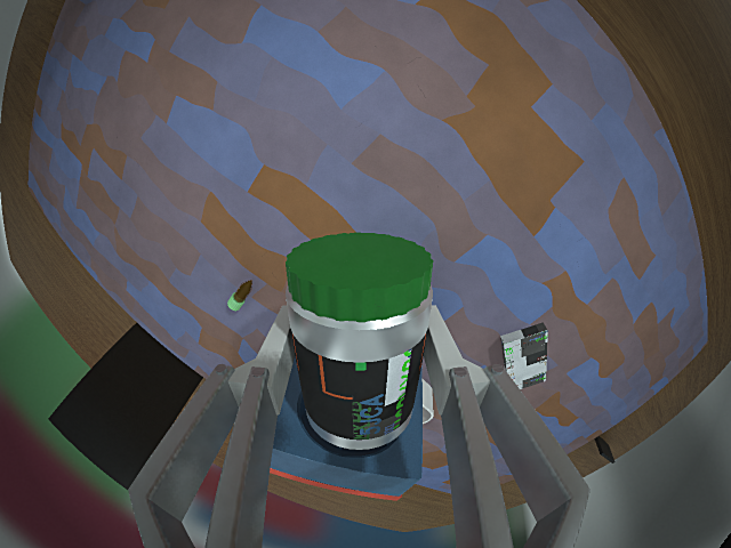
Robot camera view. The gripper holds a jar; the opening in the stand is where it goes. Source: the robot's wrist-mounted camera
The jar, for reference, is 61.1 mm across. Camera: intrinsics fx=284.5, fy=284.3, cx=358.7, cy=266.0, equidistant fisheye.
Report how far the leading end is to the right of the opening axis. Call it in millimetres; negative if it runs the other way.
3.7
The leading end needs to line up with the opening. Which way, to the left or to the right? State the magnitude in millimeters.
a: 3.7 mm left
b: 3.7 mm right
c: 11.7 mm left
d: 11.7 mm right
a
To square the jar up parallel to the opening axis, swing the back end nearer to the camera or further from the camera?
Nearer
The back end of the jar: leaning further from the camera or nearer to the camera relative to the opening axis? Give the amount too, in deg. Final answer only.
Further, 2°
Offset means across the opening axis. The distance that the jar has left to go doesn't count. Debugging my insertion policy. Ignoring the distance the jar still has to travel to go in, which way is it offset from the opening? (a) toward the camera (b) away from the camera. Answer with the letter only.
a
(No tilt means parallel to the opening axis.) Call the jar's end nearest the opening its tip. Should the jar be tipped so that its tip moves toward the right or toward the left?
Its tip should move toward the left.
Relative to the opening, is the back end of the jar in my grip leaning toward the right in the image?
No
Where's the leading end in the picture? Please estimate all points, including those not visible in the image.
(359, 406)
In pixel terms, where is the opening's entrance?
(351, 409)
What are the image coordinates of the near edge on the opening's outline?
(335, 451)
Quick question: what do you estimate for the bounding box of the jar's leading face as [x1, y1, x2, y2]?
[310, 373, 408, 447]
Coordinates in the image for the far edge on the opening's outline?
(364, 373)
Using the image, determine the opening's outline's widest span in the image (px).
102 px
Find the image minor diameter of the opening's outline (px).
82 px
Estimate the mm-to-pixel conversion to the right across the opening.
1.6
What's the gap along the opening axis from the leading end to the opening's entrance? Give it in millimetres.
12.9 mm
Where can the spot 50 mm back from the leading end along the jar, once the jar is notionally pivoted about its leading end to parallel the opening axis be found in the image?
(380, 349)
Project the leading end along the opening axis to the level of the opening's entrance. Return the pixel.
(355, 417)
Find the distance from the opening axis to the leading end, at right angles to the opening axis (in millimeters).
6.4 mm
